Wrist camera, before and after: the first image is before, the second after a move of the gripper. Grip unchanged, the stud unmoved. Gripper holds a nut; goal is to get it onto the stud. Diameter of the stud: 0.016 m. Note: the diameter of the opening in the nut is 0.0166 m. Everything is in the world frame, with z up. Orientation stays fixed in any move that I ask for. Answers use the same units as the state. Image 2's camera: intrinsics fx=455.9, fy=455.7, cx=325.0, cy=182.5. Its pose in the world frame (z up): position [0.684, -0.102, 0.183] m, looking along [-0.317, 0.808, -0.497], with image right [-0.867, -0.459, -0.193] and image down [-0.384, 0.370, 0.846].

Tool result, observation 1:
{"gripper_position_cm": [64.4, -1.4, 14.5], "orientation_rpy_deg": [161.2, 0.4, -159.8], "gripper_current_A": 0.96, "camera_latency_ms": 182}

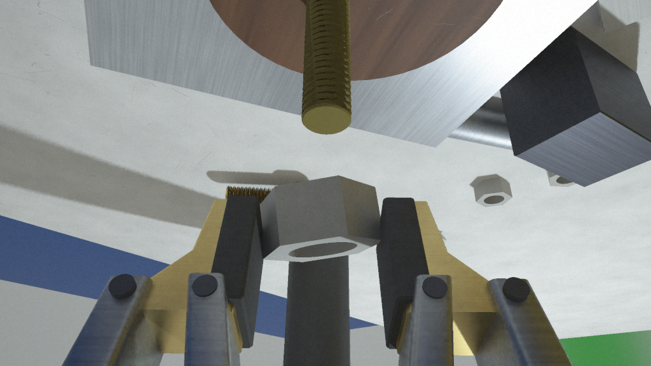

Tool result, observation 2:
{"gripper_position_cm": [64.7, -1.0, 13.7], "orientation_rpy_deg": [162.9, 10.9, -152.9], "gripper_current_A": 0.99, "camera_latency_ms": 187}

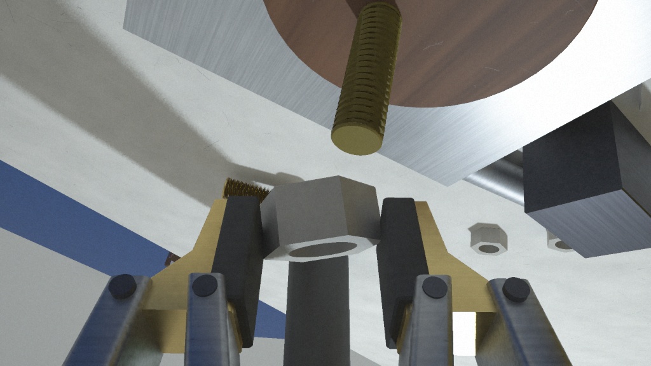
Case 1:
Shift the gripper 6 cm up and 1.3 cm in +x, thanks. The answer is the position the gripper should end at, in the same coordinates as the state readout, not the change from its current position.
[66.0, -1.0, 19.7]

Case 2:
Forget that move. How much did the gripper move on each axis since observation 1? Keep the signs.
[0.3, 0.4, -0.8]
